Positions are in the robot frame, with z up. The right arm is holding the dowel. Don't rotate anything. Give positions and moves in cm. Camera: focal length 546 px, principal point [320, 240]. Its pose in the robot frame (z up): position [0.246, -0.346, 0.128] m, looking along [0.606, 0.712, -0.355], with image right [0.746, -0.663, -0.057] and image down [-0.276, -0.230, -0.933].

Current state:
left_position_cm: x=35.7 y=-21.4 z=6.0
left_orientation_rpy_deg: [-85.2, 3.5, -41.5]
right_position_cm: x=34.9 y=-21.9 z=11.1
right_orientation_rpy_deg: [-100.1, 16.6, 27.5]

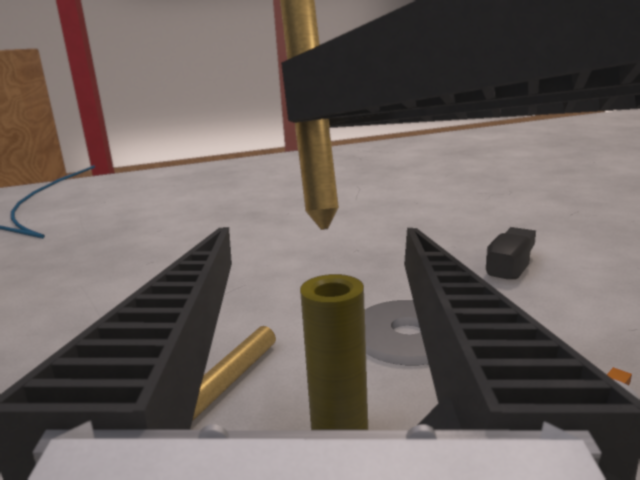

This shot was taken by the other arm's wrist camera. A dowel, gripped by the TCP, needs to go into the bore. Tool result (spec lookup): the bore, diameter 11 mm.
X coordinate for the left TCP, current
35.7 cm
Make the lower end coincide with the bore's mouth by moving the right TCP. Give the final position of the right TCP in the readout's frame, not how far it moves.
x=35.0 y=-22.0 z=9.2
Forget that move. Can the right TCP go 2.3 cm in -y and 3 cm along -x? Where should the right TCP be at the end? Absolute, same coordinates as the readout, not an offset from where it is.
x=31.9 y=-24.2 z=11.1
